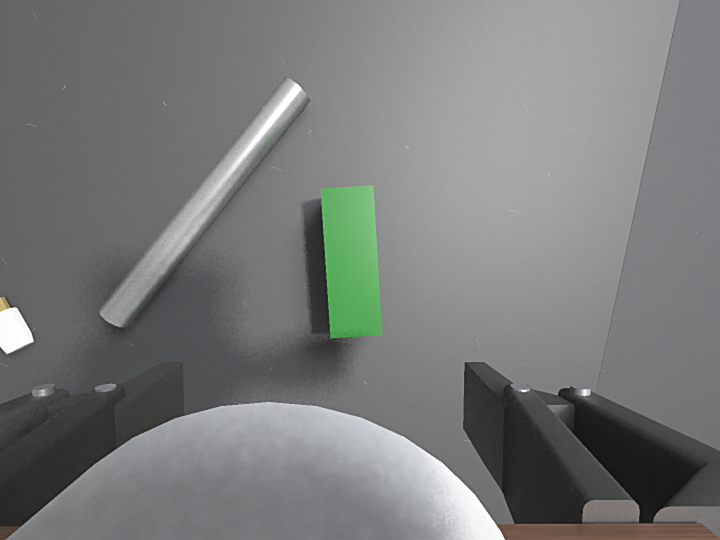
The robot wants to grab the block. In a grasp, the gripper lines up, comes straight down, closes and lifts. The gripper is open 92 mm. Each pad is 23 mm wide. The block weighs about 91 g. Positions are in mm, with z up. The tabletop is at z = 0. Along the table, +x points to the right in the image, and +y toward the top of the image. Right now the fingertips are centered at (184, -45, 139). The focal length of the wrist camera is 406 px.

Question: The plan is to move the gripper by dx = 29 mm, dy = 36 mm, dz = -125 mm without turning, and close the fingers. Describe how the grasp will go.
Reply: It's held firmly, and lifts cleanly.

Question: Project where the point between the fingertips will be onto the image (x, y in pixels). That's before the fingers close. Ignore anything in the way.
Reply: (384, 266)
